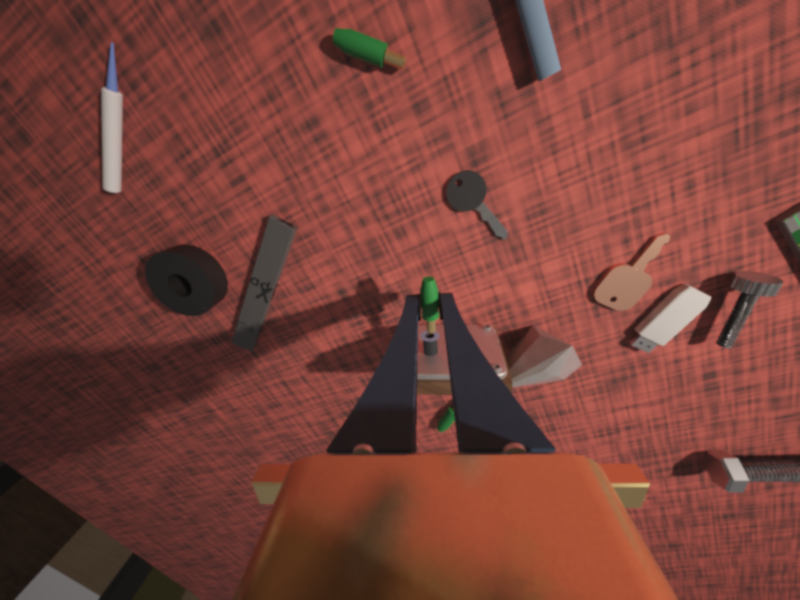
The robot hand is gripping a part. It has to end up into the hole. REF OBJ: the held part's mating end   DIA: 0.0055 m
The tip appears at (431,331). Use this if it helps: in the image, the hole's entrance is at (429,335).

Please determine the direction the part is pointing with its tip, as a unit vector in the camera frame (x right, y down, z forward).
[0.10, 0.85, 0.53]

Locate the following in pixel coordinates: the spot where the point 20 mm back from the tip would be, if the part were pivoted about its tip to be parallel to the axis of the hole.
(429,302)

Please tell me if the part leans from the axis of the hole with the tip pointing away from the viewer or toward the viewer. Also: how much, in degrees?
5 degrees away

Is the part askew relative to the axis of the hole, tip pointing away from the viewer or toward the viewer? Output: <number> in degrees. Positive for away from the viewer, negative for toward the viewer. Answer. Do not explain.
+5

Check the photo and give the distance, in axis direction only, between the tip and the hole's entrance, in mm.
2.9

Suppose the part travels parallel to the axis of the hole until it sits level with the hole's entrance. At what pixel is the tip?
(431,335)

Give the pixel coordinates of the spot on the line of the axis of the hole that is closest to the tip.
(429,331)

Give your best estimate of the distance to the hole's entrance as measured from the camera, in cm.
19.3 cm

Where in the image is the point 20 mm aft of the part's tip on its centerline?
(429,303)
